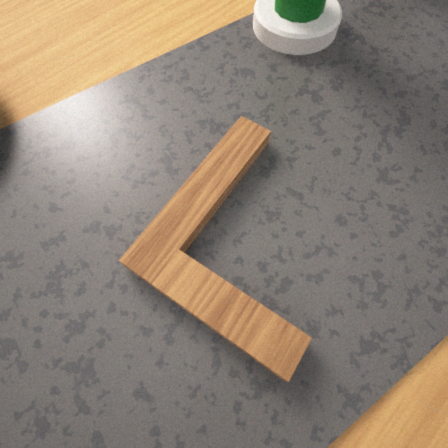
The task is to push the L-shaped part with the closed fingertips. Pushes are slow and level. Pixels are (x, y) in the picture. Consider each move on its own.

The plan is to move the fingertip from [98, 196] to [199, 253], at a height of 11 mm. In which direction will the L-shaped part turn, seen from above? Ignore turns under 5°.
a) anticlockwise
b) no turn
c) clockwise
a

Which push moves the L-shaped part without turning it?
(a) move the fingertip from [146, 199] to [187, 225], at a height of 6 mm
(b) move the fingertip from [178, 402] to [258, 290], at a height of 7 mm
(a)

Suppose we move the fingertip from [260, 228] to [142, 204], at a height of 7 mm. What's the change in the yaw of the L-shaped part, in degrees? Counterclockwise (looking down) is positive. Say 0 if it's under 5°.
25

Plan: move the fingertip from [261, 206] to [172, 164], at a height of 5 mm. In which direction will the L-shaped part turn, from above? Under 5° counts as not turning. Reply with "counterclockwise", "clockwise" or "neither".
counterclockwise

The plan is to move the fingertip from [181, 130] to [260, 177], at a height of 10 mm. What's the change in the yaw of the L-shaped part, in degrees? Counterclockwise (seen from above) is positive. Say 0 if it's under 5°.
-25

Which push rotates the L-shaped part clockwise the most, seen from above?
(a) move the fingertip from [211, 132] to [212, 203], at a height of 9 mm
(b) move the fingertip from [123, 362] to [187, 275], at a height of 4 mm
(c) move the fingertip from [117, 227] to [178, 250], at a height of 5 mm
(a)

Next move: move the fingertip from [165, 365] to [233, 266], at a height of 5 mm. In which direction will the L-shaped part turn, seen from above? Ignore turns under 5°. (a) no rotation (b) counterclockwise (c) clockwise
b
